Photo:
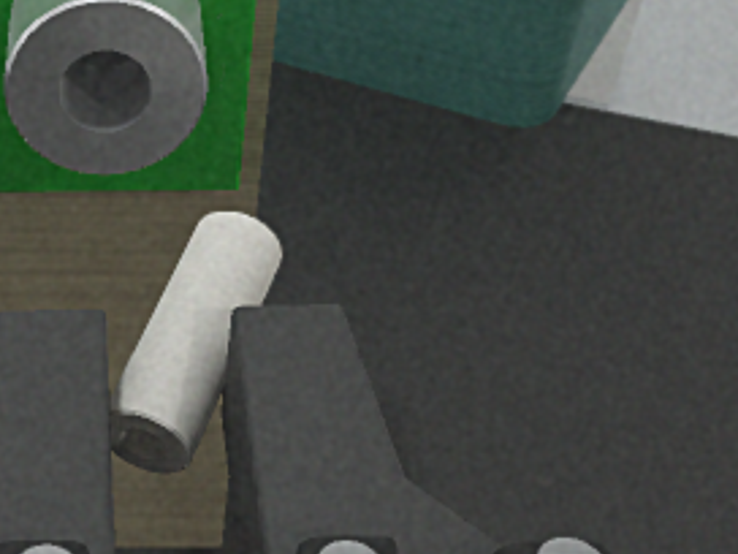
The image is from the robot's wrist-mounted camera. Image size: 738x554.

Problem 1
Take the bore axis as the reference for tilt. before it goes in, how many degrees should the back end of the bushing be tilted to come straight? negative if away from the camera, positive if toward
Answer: +8°
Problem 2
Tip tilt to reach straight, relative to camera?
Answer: 8° away from the camera.
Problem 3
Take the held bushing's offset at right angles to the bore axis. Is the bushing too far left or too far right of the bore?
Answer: right
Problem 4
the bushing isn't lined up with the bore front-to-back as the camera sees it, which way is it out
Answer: back, away from the camera
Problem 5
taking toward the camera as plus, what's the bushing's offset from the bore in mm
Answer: -6.1 mm
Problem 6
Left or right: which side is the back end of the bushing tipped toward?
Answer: Left
